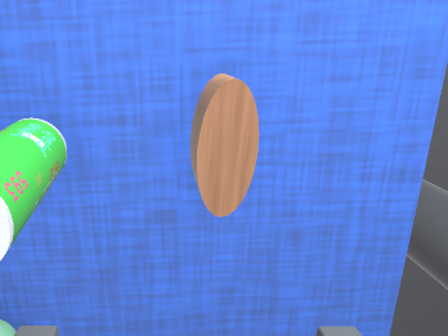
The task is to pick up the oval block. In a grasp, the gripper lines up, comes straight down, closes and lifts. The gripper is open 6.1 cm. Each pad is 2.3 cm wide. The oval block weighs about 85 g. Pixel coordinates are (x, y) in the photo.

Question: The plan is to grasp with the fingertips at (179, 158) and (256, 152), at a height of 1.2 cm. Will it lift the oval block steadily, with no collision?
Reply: Yes.
